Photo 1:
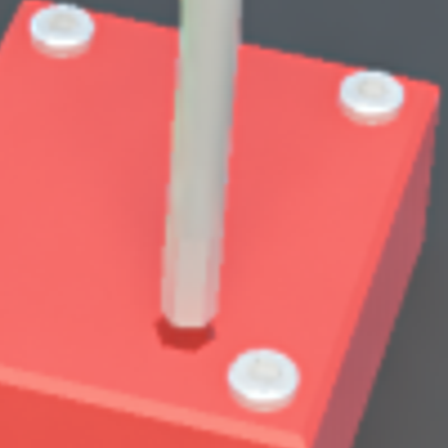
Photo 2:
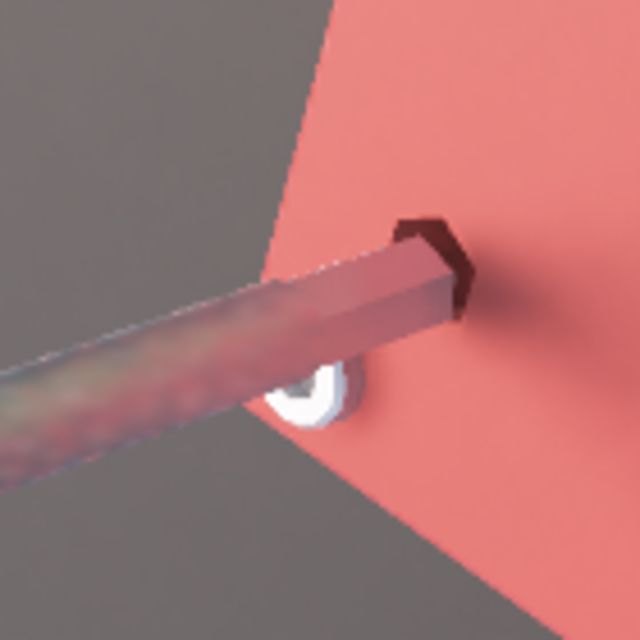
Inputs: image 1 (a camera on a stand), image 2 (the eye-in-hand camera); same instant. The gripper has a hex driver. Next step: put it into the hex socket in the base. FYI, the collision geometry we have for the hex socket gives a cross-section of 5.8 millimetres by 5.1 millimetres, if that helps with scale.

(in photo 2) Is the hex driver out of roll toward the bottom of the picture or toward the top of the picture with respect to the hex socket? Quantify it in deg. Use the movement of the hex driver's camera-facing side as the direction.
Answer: Up, 13°

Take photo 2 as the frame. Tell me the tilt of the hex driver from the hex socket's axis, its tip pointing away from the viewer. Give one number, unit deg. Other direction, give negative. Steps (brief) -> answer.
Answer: If it were straight, the hex driver would be seen about 44° from end-on
It's seen about 41° from end-on
Its rear end leans 44 - 41 = 3° toward the viewer, so its tip points away from the viewer
Final answer: 3

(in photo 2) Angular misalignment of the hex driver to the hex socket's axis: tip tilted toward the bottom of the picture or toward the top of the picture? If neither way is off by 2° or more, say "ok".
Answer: Up
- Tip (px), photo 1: (188,313)
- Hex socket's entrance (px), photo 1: (185,330)
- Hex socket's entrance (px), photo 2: (428,269)
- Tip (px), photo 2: (419,282)
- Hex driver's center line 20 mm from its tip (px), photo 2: (139,383)
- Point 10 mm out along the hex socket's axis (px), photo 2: (282,311)
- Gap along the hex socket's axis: 1.4 mm
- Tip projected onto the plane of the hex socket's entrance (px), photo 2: (439,277)
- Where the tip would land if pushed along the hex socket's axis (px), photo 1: (187,324)

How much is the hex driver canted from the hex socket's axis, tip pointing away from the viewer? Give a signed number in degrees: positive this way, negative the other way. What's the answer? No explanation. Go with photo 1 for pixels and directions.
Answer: -4

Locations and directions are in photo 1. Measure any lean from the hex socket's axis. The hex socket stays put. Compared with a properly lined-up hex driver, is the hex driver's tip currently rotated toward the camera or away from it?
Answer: The tip is rotated 4° toward the camera.
